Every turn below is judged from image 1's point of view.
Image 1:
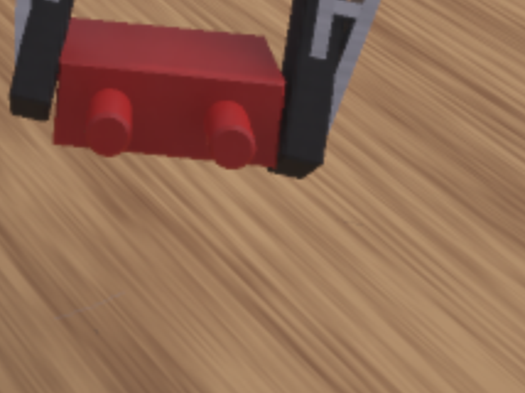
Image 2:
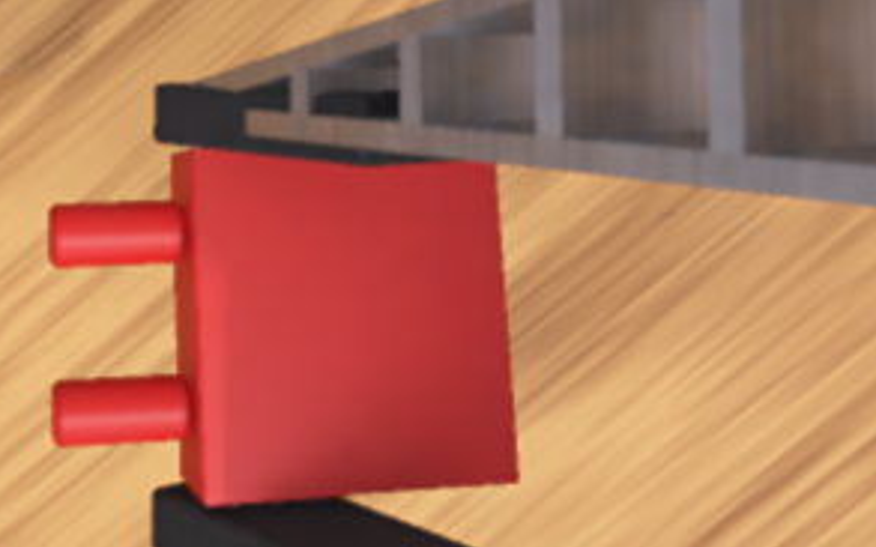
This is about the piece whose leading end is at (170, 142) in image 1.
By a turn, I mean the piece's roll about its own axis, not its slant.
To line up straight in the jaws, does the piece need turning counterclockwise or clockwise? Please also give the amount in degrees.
Clockwise, 6.5°
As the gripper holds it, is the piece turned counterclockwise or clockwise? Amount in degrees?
Counterclockwise, 6.5°
